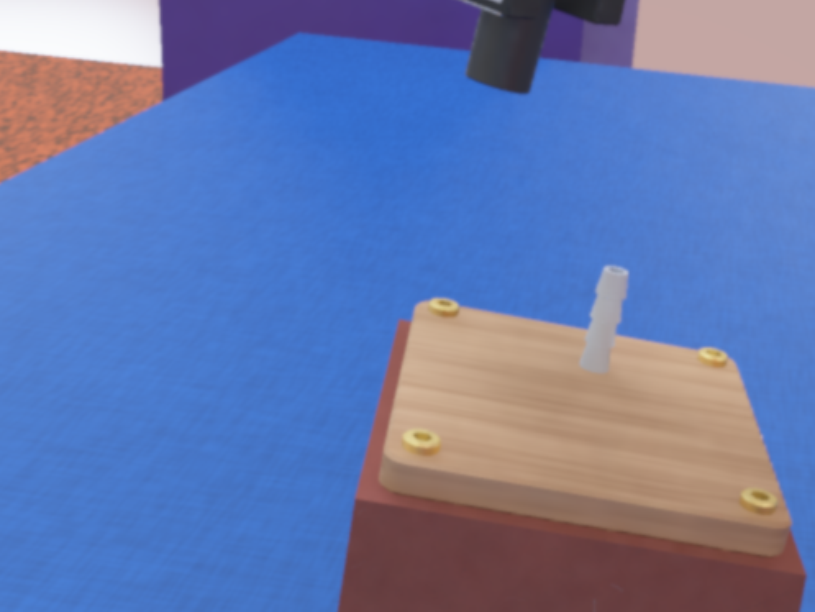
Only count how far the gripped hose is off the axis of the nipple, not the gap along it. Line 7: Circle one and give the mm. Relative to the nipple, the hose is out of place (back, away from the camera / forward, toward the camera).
Forward, toward the camera, 2 mm
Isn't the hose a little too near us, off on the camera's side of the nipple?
Yes
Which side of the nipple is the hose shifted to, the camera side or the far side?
The camera side, 2 mm.
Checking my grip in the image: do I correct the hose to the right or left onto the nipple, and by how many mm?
Right, 27 mm
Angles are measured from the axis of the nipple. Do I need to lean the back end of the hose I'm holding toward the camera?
Yes.
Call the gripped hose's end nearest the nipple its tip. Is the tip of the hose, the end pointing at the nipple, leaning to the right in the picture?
No
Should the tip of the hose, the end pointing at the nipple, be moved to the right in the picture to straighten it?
Yes
